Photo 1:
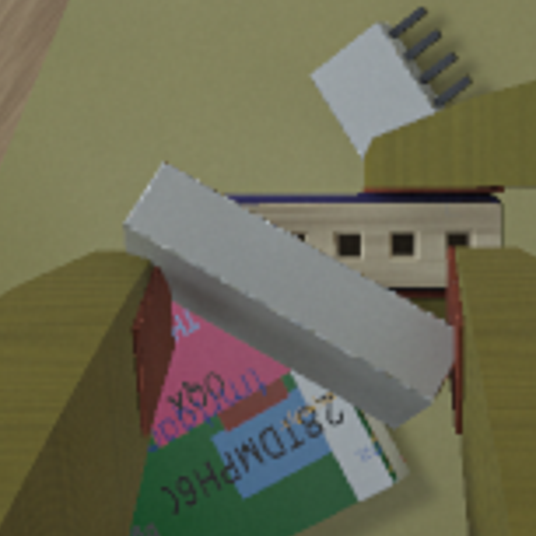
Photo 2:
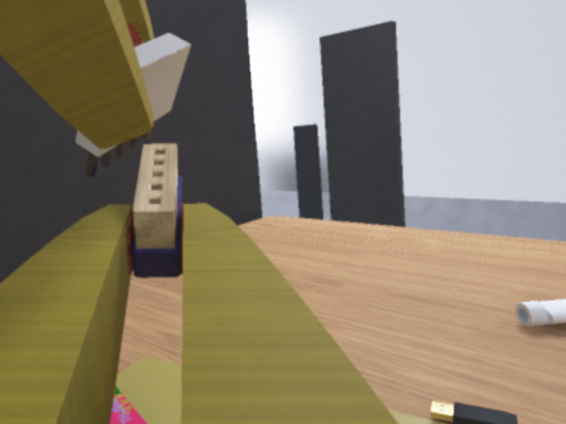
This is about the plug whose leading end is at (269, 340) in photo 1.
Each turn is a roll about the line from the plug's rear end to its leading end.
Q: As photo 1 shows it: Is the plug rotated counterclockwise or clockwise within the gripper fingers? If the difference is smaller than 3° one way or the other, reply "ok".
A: clockwise
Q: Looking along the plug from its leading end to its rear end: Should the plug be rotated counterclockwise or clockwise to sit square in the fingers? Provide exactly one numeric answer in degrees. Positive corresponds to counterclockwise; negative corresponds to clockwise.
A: -29
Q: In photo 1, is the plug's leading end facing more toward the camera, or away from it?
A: away
